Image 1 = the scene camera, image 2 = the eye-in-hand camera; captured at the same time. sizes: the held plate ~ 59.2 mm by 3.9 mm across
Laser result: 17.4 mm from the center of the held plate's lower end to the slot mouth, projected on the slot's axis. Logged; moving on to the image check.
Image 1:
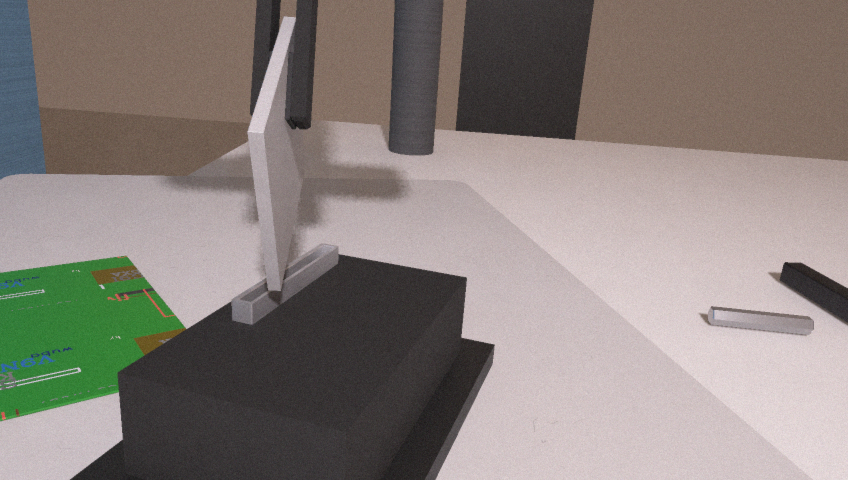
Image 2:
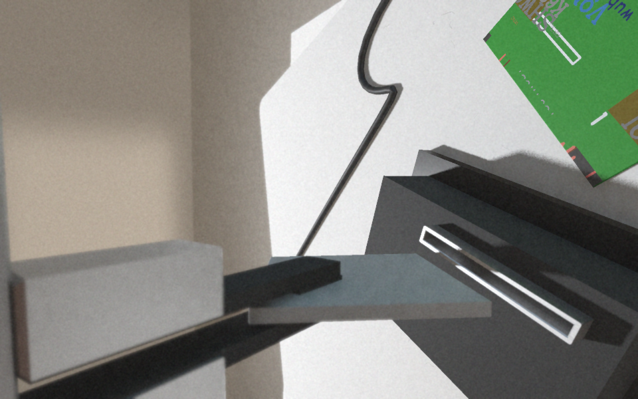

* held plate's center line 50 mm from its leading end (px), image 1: (277, 100)
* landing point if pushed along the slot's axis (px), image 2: (478, 270)

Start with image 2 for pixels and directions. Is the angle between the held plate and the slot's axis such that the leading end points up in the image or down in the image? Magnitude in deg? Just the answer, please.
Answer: down, 10°

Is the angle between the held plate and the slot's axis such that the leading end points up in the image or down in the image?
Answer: down
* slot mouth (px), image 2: (483, 274)
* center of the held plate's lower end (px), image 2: (444, 277)
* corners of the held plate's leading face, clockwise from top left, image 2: (416, 253), (491, 301), (491, 316), (416, 262)

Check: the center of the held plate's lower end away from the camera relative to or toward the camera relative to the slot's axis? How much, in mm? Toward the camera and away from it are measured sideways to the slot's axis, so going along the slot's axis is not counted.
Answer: away, 1.8 mm

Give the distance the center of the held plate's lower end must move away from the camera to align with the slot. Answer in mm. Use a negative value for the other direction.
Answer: -1.8
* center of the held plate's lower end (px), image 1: (288, 224)
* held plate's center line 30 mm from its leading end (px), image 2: (355, 279)
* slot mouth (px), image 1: (291, 269)
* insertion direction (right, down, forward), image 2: [0.87, -0.04, 0.50]

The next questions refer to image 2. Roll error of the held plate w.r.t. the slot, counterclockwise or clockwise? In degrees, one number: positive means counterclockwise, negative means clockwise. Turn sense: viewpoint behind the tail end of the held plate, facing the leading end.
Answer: 20

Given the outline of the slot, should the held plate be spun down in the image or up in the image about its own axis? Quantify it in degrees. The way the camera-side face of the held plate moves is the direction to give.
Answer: down, 20°
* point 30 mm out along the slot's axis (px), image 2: (422, 287)
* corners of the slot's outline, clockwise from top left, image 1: (238, 298), (323, 244), (333, 246), (250, 301)
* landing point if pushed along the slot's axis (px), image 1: (288, 271)

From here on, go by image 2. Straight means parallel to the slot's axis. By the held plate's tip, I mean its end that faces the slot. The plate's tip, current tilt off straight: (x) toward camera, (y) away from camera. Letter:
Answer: x

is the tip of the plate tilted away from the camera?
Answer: no

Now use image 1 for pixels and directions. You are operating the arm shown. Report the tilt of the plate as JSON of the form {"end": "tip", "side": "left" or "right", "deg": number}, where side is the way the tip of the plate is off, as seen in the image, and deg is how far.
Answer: {"end": "tip", "side": "right", "deg": 4}

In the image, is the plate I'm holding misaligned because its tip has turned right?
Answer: Yes
